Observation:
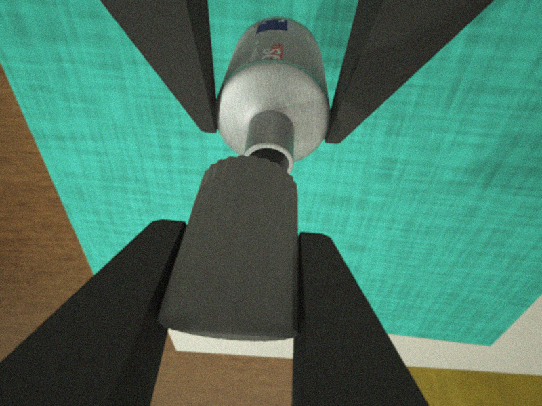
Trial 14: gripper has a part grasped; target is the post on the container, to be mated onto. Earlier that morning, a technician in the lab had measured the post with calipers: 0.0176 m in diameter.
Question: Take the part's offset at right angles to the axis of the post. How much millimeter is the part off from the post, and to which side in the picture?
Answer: 4.1 mm to the left
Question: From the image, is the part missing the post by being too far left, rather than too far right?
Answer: Yes
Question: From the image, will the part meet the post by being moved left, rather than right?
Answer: No
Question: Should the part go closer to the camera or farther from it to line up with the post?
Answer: Farther
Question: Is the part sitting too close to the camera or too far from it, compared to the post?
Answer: Too close
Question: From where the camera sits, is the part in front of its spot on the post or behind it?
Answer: in front
